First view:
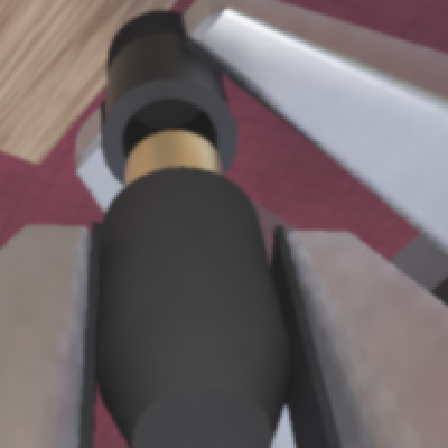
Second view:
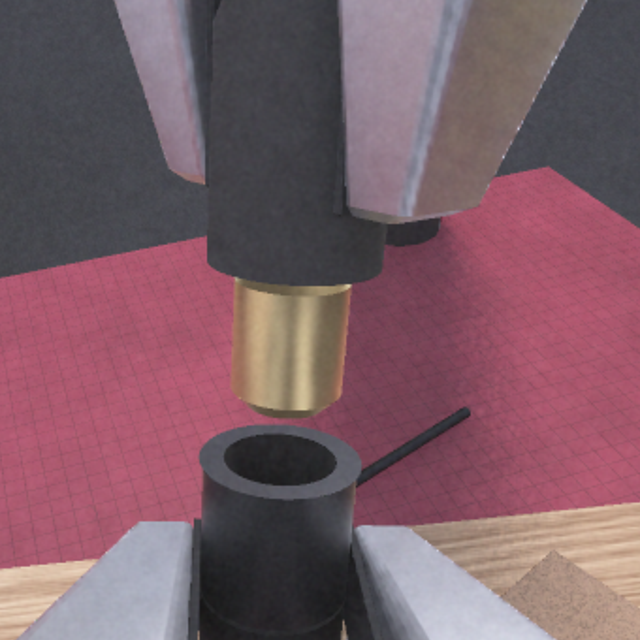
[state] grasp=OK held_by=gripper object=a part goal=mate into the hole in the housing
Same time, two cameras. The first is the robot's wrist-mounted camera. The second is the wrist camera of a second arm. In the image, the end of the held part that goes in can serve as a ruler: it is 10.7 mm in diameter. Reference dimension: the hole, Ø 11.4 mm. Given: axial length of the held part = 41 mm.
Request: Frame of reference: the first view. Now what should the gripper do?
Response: It's lined up and straight, so guide it straight in.
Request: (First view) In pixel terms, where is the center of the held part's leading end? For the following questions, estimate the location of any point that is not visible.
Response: (172, 166)
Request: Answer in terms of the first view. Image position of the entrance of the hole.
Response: (169, 141)
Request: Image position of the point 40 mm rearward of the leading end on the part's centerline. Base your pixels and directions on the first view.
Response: (201, 431)
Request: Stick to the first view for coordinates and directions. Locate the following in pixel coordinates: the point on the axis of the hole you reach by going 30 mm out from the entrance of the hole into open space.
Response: (184, 300)
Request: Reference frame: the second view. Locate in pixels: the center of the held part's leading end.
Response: (284, 403)
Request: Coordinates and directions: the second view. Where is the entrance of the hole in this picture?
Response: (279, 458)
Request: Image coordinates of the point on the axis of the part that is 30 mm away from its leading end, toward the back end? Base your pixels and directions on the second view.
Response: (306, 76)
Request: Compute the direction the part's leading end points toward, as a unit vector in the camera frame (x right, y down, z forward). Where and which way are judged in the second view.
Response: [-0.03, 0.93, 0.37]
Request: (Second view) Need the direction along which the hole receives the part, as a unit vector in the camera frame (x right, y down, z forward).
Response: [-0.03, 0.93, 0.37]
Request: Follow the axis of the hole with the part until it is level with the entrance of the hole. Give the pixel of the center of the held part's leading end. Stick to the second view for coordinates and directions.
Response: (281, 458)
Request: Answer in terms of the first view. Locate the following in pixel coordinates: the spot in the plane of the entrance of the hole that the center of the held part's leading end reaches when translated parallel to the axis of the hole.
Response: (170, 140)
